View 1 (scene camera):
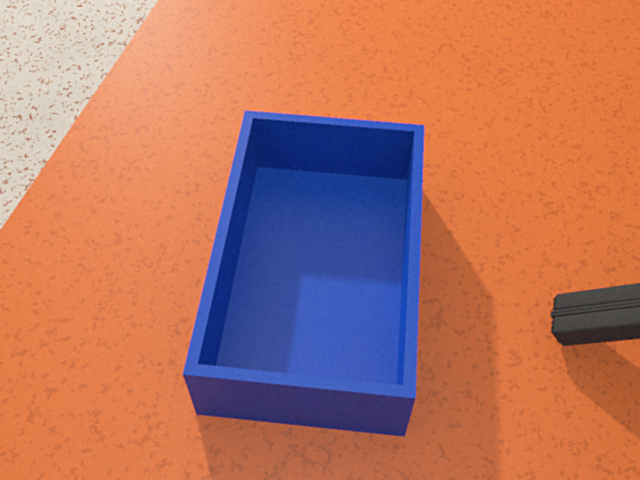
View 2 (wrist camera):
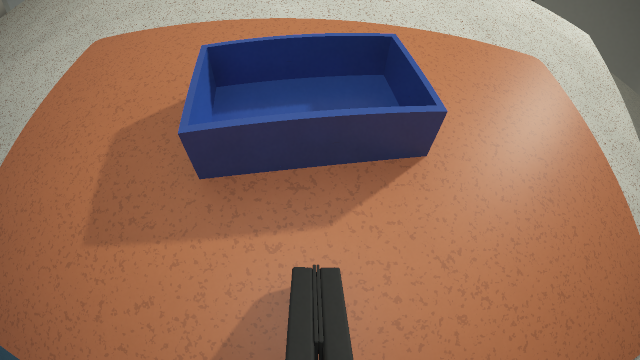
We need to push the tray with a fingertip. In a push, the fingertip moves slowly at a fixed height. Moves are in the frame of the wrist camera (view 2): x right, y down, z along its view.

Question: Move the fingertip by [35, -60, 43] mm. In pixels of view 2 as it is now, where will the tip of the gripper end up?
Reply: [383, 135]

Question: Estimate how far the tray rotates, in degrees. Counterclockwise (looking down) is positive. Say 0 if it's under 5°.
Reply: 13

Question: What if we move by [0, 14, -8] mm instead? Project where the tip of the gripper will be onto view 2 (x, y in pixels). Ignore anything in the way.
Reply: [315, 315]

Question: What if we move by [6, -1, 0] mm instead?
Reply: [332, 271]

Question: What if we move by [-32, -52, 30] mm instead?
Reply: [251, 149]

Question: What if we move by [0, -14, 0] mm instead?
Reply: [315, 238]
